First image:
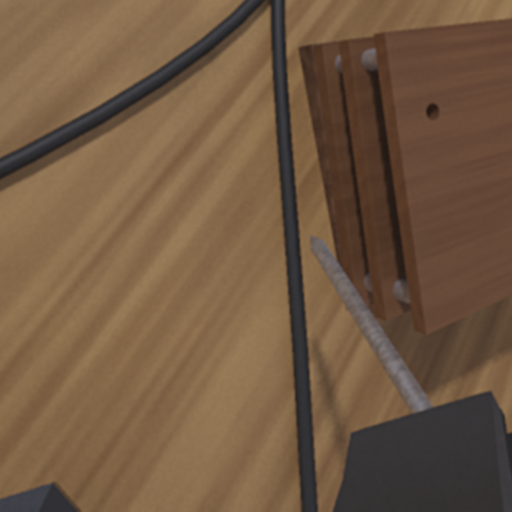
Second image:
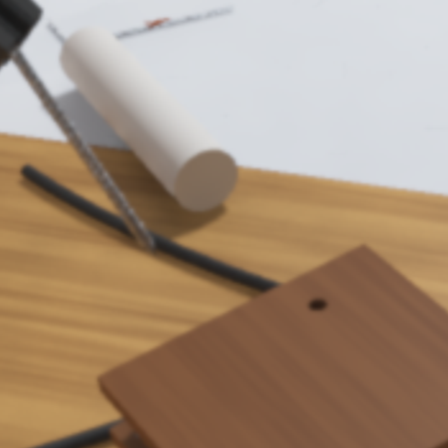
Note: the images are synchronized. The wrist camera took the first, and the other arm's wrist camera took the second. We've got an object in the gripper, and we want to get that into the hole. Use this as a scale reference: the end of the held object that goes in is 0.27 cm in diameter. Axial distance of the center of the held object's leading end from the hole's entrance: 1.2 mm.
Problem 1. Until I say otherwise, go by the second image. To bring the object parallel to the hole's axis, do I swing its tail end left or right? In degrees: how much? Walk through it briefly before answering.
Tip at (156, 255)
50 mm back along its center line: (28, 72)
If it were straight, that would be at (115, 56)
The difference has a component of 91.2 px left
At about 5.12 px/mm, that's 91.2 / 5.12 = 17.8 mm
Its tail end leans asin(17.8 / 50) = 21° that way, so its tip points right
Answer: Right, 21 deg
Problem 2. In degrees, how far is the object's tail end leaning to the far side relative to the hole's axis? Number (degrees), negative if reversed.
7
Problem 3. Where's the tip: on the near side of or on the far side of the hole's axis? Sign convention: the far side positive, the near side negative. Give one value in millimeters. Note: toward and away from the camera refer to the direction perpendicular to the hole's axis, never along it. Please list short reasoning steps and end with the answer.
The second image: tip at (156, 255), hole at (317, 304)
The first image: tip at (311, 235), hole at (432, 111)
Let g be the gap along the axis, d the offset away from the second image's camera, and s the offset to the right in the second image
s ≈ -31.6 mm
In the second image it looks 14.8 mm out along the axis: 0.77 g + 0.64 d + 0.04 s = 14.8
In the first image it looks -24.3 mm out along the axis: 0.64 g - 0.73 d + 0.24 s = -24.3
Solving: g = 1.1 mm, d = 23.8 mm
Answer: 23.8
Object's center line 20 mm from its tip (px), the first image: (345, 290)
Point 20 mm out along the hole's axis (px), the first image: (495, 108)
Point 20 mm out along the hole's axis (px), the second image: (308, 227)
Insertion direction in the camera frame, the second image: [0.09, 0.79, 0.61]
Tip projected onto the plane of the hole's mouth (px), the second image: (157, 259)
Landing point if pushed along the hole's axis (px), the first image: (308, 235)
